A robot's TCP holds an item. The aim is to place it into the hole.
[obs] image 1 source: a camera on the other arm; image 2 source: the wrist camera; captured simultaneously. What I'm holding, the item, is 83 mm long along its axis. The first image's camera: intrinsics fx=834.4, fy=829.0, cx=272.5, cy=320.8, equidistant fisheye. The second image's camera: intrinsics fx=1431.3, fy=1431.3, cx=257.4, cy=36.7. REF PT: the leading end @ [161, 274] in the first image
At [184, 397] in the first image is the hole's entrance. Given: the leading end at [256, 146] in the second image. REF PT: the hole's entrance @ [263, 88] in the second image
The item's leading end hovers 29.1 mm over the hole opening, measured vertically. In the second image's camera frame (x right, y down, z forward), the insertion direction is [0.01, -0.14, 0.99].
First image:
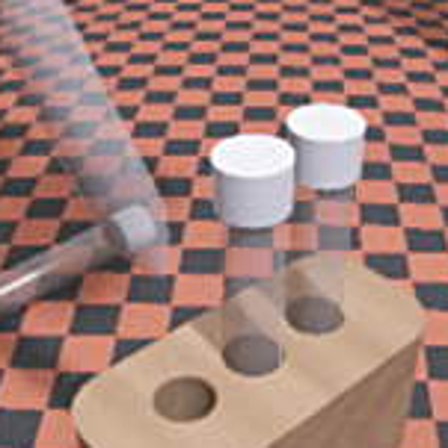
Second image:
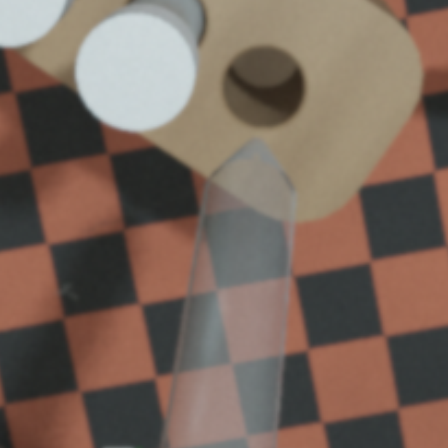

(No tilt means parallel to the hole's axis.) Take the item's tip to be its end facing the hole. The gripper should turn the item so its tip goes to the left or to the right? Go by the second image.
So the tip goes to the left.
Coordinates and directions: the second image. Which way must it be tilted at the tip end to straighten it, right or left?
left
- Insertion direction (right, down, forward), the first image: [-0.01, 0.75, 0.66]
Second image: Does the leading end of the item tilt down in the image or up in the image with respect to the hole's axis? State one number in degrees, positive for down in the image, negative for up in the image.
-24
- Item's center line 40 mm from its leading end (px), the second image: [228, 369]
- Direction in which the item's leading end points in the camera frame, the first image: [0.37, 0.78, 0.50]
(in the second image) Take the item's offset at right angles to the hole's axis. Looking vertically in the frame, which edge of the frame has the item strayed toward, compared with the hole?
The bottom edge
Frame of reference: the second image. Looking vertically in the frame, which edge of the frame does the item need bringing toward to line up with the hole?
The top edge
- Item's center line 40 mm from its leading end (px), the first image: [52, 66]
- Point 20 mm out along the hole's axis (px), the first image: [177, 319]
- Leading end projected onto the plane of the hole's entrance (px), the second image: [258, 105]
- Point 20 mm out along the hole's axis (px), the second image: [263, 113]
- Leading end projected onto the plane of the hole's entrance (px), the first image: [172, 391]
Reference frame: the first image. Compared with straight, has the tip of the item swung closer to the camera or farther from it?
closer
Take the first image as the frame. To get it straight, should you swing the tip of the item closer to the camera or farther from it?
farther
